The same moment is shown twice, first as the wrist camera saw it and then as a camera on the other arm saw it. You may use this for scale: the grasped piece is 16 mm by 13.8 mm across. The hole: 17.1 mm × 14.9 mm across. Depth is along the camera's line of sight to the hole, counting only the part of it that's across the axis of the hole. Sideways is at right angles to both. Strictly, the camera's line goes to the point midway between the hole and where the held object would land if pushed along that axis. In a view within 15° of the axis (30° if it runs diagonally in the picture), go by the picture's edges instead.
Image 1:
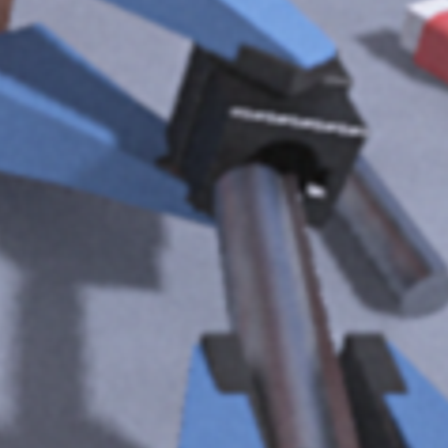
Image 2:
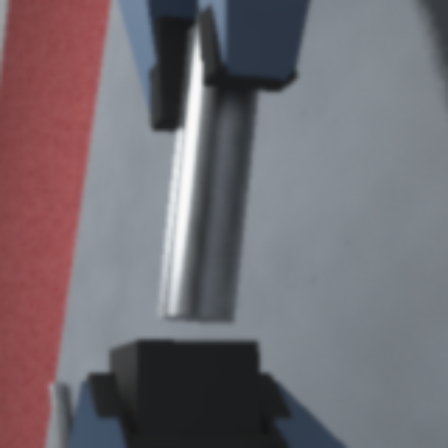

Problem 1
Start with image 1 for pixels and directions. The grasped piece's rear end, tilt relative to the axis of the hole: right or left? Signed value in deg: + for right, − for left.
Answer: -6

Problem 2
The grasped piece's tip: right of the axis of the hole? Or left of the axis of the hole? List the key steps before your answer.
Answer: Tip at (248, 194), hole at (280, 174)
Gap along the axis ≈ 4.6 mm
Pushed straight in, it lands at (243, 180)
Its miss has a component of 36.1 px left
Scale that way ≈ 5.32 px/mm
Offset = 36.1 / 5.32 = 6.8 mm
Answer: Left

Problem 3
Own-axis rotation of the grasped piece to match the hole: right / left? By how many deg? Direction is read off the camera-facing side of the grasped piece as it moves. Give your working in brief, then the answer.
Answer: Across its tip, its midline runs from (207, 205) to (290, 182)
Matched to the hole, that would run from (208, 187) to (288, 201)
So it's rolled about 34° left
Answer: 34° right

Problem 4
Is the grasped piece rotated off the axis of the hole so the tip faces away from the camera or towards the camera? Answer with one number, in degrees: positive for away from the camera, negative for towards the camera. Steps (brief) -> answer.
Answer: Tip at (248, 194)
50 mm back along its center line: (285, 406)
If it were straight, that would be at (315, 384)
The difference has a component of 14.3 px away from the camera
At about 4.41 px/mm, that's 14.3 / 4.41 = 3.2 mm
Its rear end leans asin(3.2 / 50) = 4° that way, so its tip points towards the camera
Answer: -4
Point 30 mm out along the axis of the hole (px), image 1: (320, 272)
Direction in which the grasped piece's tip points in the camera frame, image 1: [0.06, -0.73, 0.68]
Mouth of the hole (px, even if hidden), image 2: (176, 344)
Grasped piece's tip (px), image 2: (198, 319)
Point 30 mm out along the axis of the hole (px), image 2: (173, 205)
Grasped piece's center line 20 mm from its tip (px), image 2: (208, 221)
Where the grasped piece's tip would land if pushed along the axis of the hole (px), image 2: (198, 342)

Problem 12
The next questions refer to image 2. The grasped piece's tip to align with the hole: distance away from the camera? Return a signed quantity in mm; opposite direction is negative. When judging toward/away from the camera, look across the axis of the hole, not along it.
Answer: 5.5

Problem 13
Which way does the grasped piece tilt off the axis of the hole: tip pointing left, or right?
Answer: Left

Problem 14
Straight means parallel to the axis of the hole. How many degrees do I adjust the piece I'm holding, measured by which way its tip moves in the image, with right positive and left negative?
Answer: 7°
